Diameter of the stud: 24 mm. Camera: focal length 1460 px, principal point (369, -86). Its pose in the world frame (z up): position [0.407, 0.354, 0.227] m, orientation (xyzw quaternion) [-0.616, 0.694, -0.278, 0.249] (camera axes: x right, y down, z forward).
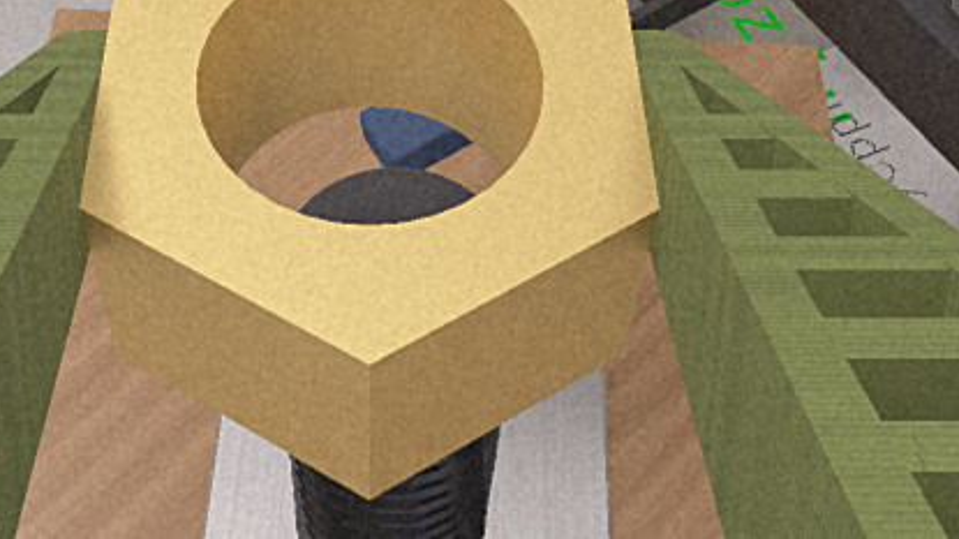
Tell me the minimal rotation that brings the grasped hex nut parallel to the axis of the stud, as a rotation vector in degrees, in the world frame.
[0, 0, 0]
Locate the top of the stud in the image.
(396, 265)
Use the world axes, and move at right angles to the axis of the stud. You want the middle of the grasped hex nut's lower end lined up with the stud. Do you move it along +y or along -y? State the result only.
-y
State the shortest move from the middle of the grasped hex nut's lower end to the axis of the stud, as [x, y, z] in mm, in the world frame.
[8.0, -3.4, 0.0]
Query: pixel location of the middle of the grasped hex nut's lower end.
(369, 229)
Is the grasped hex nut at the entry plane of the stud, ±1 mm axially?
no
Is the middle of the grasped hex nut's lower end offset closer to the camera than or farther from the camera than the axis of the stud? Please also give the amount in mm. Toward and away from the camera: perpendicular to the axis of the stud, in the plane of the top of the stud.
closer, 8.4 mm
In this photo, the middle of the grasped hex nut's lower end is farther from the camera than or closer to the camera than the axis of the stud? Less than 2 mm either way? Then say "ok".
closer
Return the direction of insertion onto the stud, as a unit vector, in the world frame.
[0.00, 0.00, -1.00]
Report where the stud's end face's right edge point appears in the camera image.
(509, 266)
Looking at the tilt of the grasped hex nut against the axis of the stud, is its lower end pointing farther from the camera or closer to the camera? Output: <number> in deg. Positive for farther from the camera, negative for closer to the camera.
0
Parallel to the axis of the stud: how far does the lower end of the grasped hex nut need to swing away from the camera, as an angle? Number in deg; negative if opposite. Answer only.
0
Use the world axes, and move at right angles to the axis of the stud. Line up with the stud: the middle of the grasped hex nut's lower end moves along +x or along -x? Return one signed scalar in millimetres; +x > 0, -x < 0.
8.0
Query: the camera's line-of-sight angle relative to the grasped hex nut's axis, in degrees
32 degrees
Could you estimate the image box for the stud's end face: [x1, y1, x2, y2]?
[282, 169, 509, 371]
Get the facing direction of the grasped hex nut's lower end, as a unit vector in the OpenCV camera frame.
[0.00, 0.70, 0.72]
